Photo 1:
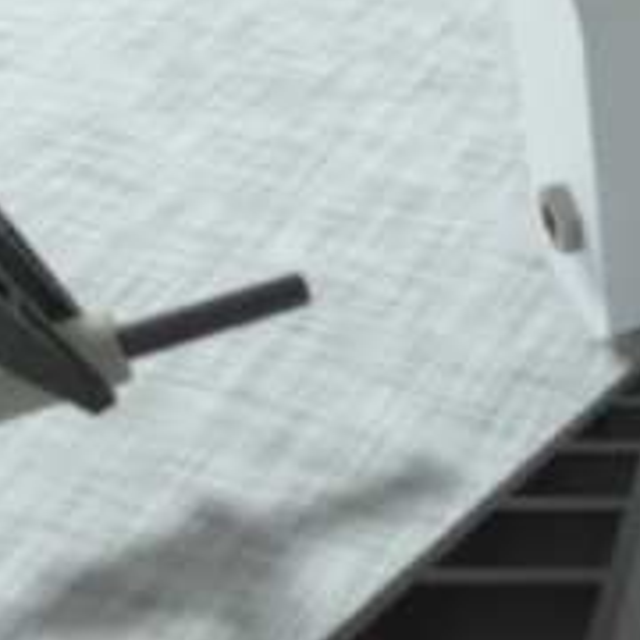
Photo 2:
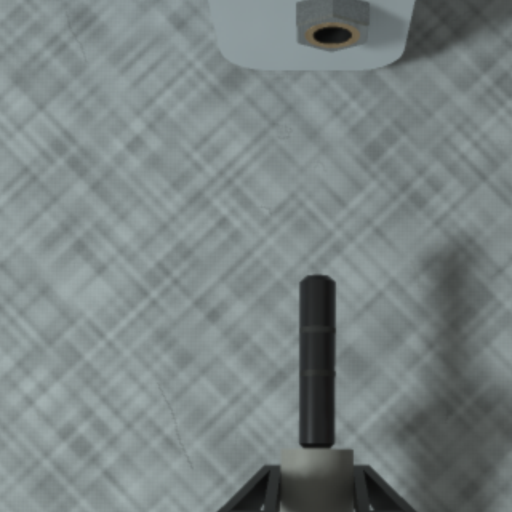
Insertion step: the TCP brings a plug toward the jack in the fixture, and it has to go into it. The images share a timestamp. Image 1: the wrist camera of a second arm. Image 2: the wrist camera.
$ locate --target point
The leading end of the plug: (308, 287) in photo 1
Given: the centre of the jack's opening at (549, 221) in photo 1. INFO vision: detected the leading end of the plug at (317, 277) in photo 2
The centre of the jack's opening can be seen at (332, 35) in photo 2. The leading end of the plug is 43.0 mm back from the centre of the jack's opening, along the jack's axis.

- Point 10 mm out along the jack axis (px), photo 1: (497, 237)
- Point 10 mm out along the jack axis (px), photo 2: (332, 90)
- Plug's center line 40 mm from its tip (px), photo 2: (316, 507)
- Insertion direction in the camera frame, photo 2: [0.00, -1.00, 0.05]
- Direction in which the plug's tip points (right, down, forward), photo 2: [0.00, -1.00, 0.05]
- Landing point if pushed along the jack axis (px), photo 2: (317, 35)
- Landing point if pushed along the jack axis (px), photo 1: (544, 214)

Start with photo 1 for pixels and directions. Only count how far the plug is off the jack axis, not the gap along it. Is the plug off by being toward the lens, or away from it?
Away from the lens, 2.1 mm.

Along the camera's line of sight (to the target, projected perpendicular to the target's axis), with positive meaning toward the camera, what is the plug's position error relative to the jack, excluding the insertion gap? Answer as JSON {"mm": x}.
{"mm": -2.1}

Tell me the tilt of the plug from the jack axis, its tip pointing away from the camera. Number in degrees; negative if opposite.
-0.3

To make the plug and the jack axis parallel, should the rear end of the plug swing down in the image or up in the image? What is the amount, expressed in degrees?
Up, 0.1°

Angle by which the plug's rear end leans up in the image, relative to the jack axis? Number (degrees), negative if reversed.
-0.1
